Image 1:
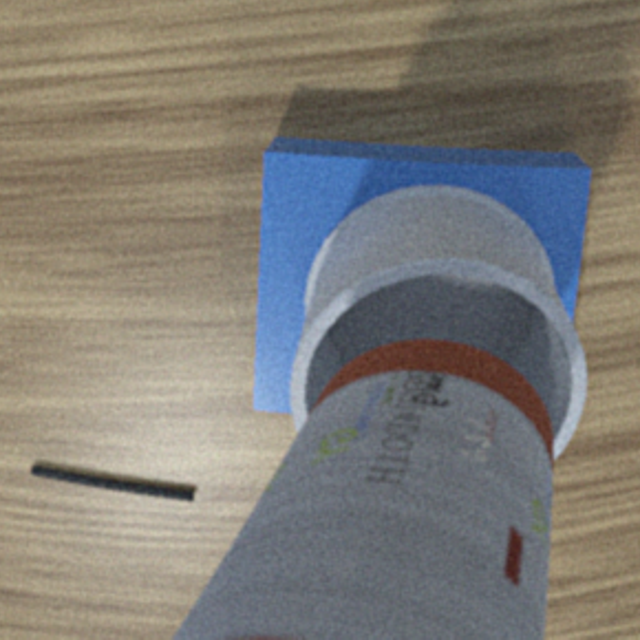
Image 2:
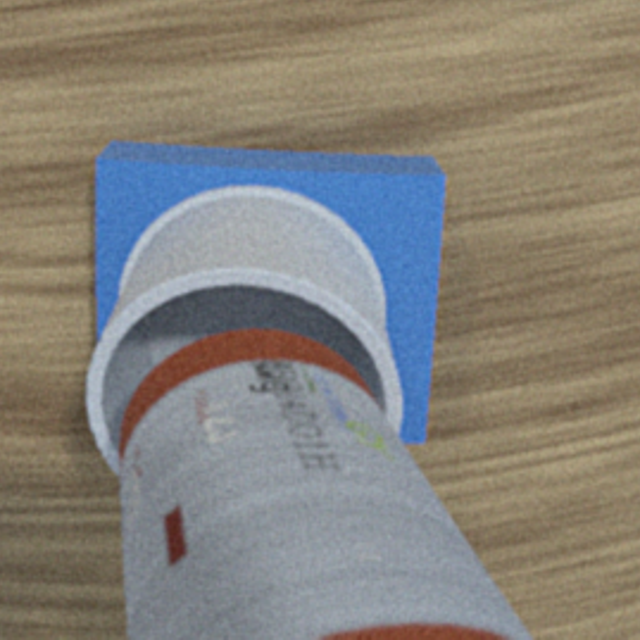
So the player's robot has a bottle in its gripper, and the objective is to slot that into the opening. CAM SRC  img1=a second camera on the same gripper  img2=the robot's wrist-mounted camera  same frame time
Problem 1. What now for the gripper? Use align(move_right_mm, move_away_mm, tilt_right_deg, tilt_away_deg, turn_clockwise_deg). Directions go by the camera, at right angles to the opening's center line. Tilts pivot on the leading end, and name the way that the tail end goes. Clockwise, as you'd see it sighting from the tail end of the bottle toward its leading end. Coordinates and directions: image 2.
align(-1.7, 2.5, -10, 2, 0)
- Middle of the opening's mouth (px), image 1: (439, 396)
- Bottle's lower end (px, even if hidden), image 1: (432, 440)
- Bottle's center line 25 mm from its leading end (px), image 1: (410, 513)
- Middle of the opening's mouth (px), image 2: (243, 413)
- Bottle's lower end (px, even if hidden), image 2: (250, 439)
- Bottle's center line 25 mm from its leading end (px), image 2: (273, 513)
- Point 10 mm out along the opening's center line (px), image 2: (241, 438)
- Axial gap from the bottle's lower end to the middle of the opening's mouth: 14.4 mm
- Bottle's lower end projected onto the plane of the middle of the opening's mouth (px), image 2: (252, 403)
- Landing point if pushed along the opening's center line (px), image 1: (429, 406)
